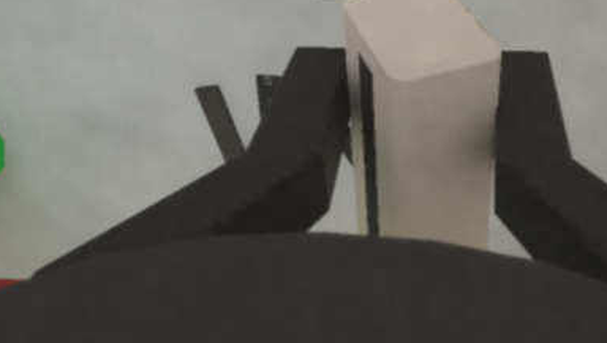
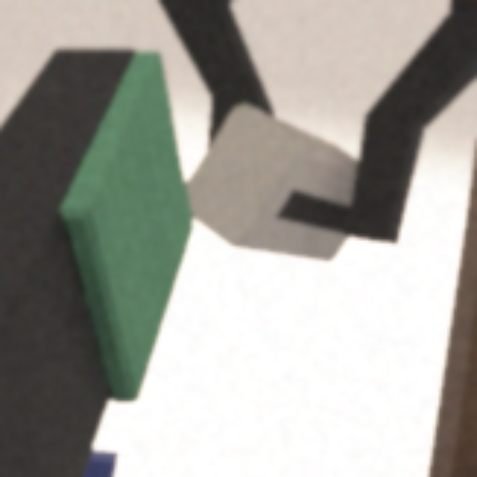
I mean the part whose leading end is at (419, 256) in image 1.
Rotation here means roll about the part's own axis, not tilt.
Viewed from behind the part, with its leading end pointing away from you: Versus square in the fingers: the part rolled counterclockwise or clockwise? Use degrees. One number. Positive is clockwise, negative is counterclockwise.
-26.4
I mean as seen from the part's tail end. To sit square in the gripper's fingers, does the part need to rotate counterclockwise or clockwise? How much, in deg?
26.4 deg clockwise
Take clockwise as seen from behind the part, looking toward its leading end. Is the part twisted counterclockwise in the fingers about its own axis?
Yes
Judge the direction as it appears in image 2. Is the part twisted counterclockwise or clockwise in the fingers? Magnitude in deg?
26.4 deg clockwise
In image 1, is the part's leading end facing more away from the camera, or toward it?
Away
